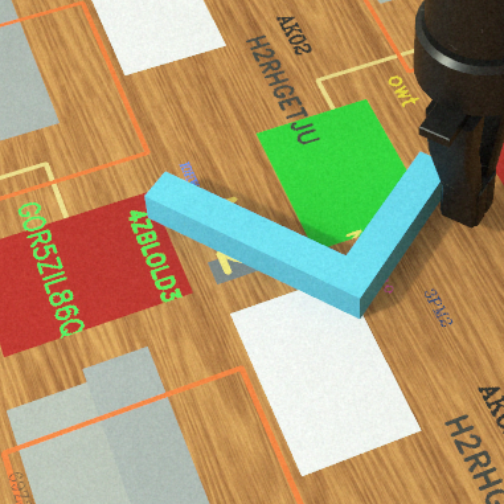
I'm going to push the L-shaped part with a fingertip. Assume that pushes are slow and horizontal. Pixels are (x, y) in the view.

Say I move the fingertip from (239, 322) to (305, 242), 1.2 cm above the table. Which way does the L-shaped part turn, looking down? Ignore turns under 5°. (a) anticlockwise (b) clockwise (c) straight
c
